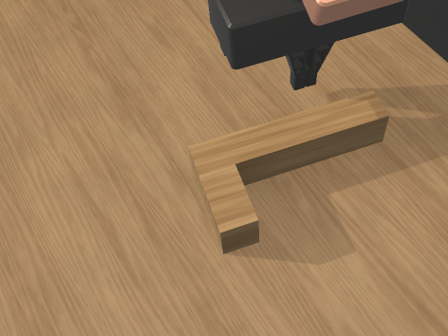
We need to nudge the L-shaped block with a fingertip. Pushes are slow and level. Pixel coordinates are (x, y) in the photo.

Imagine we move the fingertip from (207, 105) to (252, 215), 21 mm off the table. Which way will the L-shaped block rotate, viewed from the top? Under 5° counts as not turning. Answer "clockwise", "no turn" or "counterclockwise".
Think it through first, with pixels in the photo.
In the photo, it goes mostly down.
The center of mass is at (275, 158).
The push's line passes left of the center of mass.
Pushing down, left of the center of mass, turns it counterclockwise.
Answer: counterclockwise
